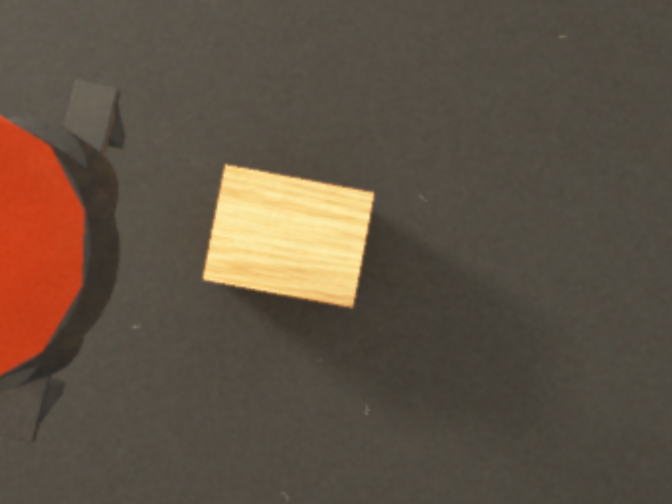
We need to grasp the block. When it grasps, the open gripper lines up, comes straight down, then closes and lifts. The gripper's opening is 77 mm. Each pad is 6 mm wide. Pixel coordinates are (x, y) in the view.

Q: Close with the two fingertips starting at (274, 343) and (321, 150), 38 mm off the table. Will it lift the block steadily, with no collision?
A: Yes
